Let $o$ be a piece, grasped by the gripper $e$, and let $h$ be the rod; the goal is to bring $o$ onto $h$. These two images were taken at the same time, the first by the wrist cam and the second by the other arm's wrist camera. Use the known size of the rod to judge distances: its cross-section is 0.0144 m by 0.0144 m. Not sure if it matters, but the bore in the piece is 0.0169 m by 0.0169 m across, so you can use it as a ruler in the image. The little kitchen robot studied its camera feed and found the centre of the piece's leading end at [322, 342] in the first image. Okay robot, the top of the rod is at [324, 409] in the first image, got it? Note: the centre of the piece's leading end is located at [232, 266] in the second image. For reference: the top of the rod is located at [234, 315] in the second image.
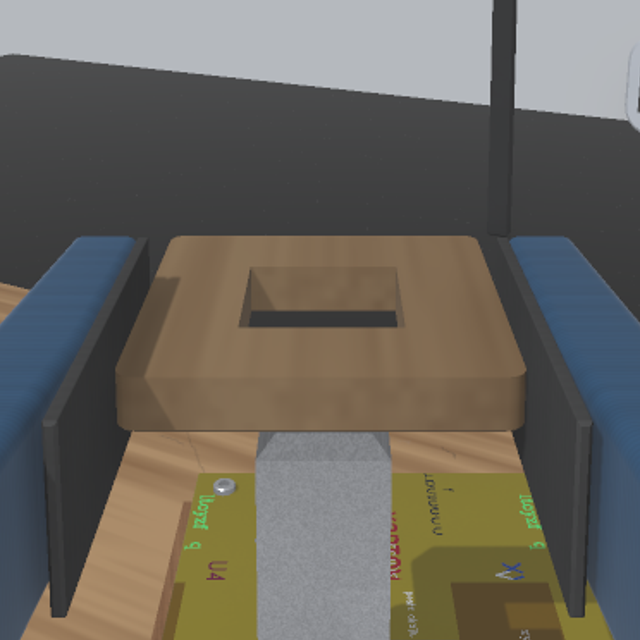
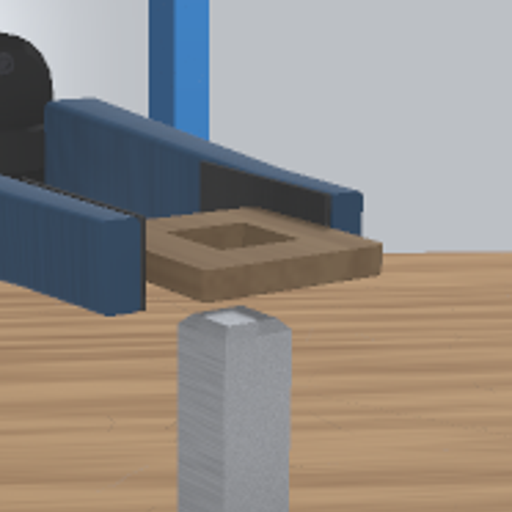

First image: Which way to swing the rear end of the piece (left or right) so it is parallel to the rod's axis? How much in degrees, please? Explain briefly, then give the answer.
Lower end at [322, 342]
10 mm back along its center line: [322, 255]
If it were straight, that would be at [322, 255]
The difference has a component of 0.0 px left
At about 9.28 px/mm, that's 0.0 / 9.28 = 0.0 mm
Its rear end leans asin(0.0 / 10) = 0° that way
So: 0°
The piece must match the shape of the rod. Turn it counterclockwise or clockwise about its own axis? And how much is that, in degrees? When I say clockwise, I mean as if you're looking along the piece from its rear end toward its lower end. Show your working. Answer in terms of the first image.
Across its lower end, its midline runs from [148, 342] to [496, 342]
Matched to the rod, that would run from [148, 342] to [496, 342]
So it's rolled about 0°
So: 0°
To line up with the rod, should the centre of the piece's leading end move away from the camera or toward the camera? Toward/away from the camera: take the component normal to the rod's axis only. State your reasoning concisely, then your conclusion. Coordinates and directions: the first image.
The first image: lower end at [322, 342], rod at [324, 409]
The second image: lower end at [232, 266], rod at [234, 315]
Let g be the gap along the axis, d the offset away from the first image's camera, and s the offset to the right in the first image
s ≈ -0.1 mm
In the first image it looks 6.9 mm out along the axis: 0.88 g + 0.47 d = 6.9
In the second image it looks 8.5 mm out along the axis: 0.97 g - 0.2 d - 0.15 s = 8.5
Solving: g = 8.5 mm, d = -1.2 mm
So: Away
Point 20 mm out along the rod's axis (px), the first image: [323, 237]
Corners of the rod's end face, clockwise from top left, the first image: [279, 386], [368, 386], [372, 433], [275, 433]
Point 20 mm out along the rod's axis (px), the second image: [236, 202]
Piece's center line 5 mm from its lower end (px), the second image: [232, 238]
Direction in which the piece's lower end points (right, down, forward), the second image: [-0.04, 0.95, 0.31]
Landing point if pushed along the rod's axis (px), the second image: [231, 313]
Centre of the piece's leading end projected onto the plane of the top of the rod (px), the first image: [322, 414]
